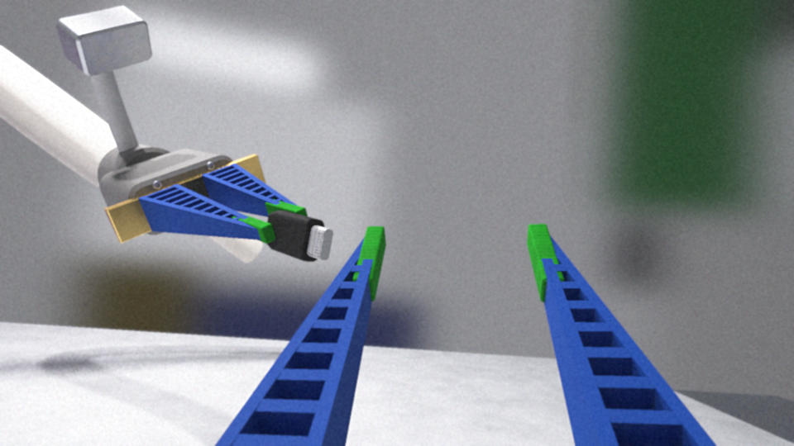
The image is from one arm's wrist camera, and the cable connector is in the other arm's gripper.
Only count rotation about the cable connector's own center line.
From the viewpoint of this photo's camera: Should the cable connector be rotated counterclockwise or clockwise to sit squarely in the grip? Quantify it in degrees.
counterclockwise, 30°
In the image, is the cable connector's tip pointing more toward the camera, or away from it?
toward
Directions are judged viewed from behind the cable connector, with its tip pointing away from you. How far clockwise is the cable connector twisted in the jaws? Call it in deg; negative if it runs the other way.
-30
